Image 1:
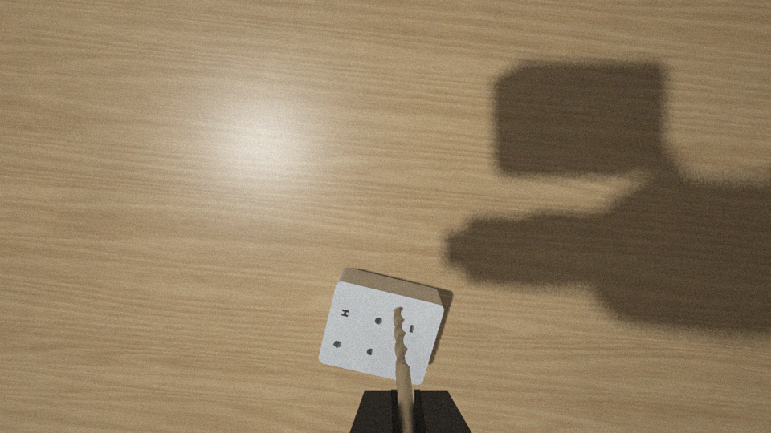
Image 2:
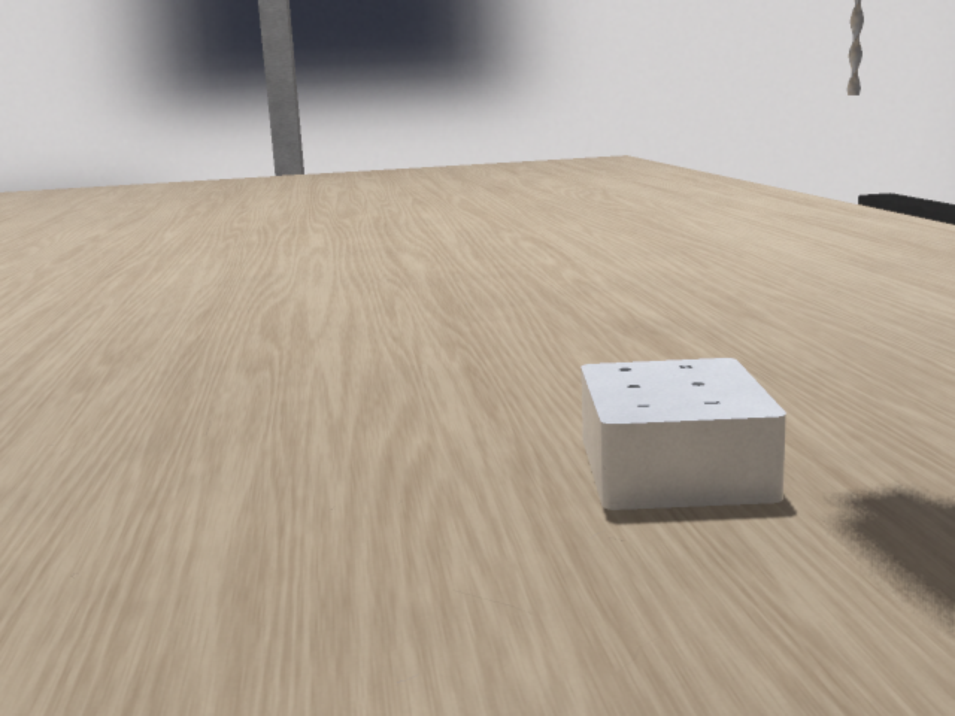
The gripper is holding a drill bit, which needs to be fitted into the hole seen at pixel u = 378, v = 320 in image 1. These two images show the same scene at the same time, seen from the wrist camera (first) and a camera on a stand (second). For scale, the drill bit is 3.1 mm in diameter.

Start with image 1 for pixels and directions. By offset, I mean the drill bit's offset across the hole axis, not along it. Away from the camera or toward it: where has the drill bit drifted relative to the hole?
Toward it
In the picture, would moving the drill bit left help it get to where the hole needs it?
Yes
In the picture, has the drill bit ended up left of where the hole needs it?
No
